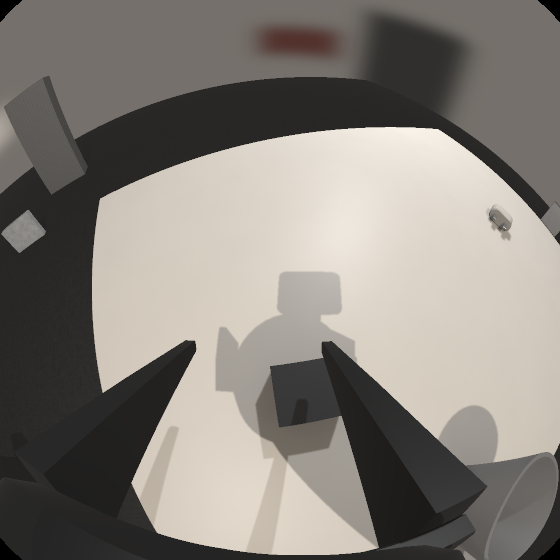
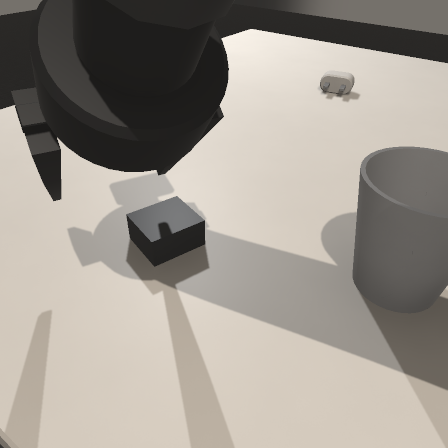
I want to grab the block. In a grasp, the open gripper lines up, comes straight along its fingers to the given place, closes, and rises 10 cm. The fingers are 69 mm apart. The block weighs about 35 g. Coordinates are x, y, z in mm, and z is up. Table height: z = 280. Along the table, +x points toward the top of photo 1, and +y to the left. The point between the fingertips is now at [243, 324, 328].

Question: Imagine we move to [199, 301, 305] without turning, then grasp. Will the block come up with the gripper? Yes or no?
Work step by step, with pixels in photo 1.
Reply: Open fingertips: [239, 425] and [355, 420]
Their height above the table: 25 mm
Way in: clear.
Between the pads: nothing. They close 2 mm short of it.
Answer: No
